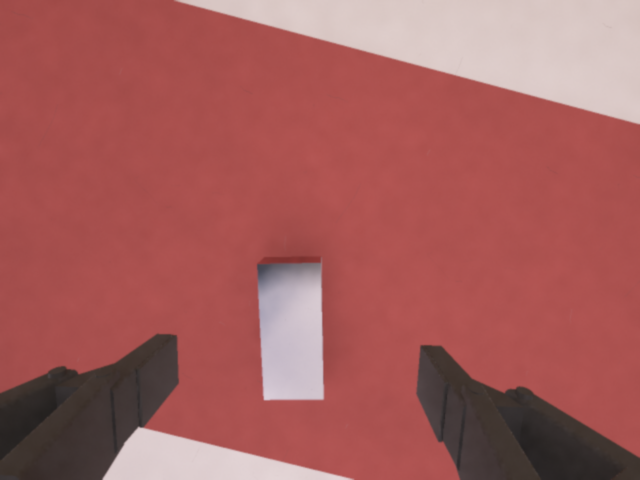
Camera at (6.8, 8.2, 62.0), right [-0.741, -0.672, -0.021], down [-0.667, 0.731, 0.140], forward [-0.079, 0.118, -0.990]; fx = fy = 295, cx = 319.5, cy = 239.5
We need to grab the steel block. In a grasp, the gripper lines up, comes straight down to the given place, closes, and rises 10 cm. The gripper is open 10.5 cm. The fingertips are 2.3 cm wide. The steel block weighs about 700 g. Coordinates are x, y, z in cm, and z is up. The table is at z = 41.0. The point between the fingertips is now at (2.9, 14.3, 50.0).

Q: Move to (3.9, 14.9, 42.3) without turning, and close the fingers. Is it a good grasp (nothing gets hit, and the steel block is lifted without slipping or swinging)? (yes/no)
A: yes

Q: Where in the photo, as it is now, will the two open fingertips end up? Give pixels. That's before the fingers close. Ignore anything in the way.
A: (217, 295) and (367, 301)
